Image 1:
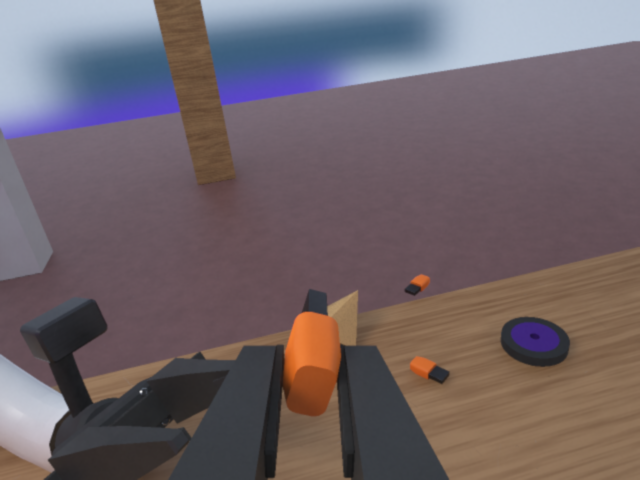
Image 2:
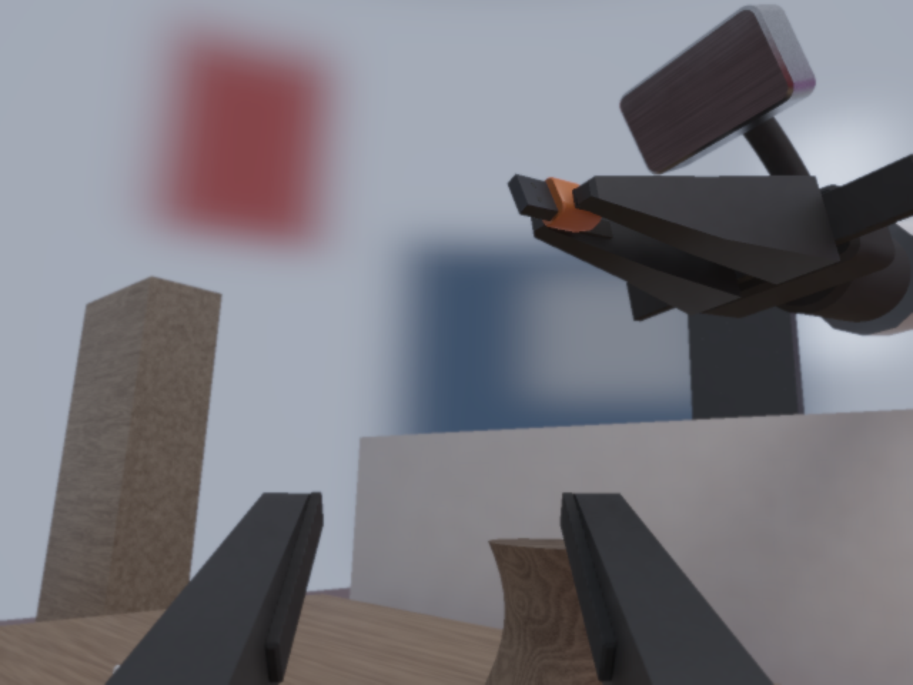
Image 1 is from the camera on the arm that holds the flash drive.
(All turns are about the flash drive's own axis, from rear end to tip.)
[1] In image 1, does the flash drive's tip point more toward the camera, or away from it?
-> Away
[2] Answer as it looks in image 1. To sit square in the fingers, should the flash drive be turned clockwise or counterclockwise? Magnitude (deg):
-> 15.1° counterclockwise
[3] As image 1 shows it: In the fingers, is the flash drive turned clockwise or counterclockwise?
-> Clockwise
